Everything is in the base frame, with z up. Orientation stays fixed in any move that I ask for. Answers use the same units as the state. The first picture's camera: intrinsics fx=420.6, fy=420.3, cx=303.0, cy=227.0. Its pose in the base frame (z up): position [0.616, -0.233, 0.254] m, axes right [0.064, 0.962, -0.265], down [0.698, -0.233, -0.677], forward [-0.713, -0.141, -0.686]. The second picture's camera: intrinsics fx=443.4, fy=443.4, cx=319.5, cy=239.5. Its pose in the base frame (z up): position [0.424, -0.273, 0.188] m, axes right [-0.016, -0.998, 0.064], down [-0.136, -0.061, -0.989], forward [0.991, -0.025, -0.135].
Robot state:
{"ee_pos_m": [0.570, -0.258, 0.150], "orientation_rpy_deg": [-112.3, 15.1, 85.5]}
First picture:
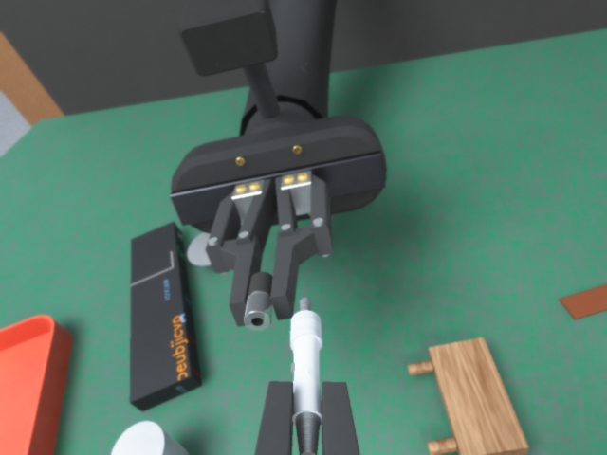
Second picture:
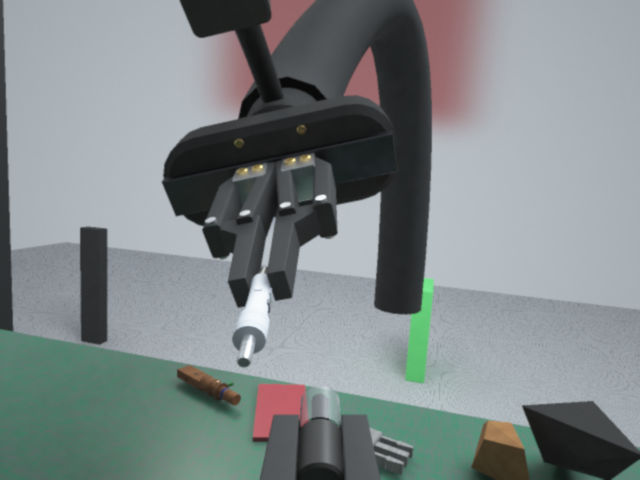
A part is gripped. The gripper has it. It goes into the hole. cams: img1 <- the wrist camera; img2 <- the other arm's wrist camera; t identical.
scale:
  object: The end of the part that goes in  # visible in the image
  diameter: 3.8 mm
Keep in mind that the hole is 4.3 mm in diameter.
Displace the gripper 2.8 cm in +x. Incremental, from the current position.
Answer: [0.028, 0.000, 0.000]
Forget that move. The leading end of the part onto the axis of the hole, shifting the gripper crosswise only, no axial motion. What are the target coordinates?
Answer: [0.572, -0.278, 0.143]
